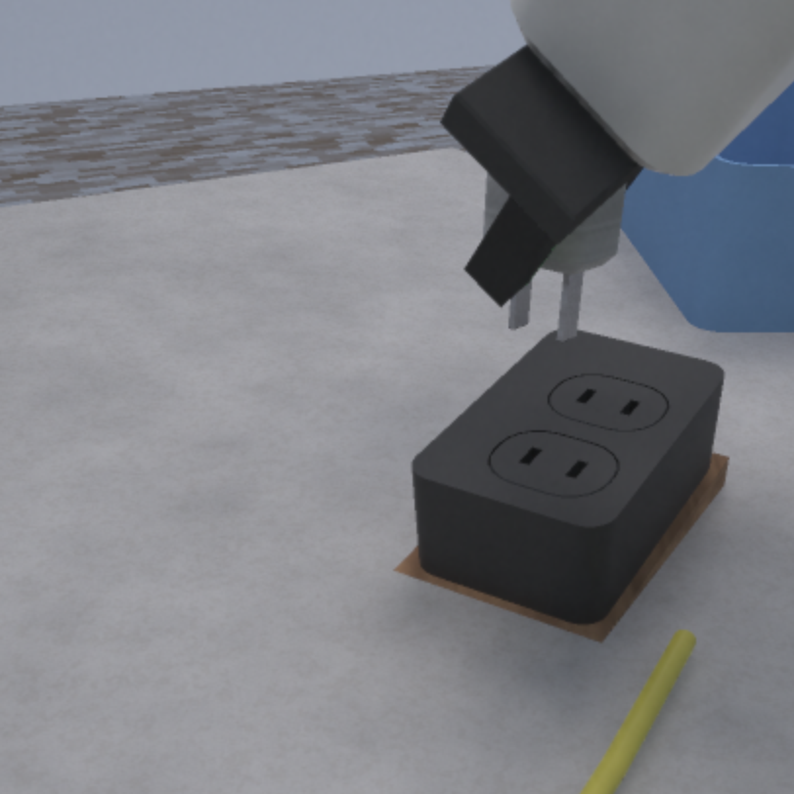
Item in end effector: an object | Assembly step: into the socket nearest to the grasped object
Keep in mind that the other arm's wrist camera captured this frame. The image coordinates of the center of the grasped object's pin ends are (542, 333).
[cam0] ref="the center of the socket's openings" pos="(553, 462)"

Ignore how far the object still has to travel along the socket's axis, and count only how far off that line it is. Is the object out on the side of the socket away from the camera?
Yes

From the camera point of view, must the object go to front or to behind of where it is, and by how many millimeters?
To front, 2 mm

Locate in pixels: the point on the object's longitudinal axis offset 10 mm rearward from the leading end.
(546, 287)

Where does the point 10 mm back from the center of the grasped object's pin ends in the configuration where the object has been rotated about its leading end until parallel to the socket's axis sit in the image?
(543, 289)

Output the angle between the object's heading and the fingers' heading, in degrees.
41.2°

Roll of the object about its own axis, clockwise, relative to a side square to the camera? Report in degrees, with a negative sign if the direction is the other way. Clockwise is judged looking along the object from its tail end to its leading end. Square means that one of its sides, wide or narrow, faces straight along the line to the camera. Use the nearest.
29.4

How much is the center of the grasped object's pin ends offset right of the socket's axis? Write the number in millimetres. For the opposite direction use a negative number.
-4

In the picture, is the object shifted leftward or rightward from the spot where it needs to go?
It's shifted leftward.

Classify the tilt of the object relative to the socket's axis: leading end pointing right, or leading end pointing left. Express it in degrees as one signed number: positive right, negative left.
-4.2

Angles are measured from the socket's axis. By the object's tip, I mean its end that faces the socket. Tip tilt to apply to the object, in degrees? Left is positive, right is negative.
-4.2°

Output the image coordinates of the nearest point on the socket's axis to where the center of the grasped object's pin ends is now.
(557, 337)

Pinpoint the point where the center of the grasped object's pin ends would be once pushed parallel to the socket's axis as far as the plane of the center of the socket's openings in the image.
(539, 458)

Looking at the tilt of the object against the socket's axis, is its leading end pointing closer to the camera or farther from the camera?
Closer

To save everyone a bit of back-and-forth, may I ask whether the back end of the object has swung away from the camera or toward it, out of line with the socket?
Away

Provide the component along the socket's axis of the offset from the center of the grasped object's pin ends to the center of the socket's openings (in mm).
32 mm

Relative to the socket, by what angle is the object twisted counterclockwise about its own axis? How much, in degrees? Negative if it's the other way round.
-4.9
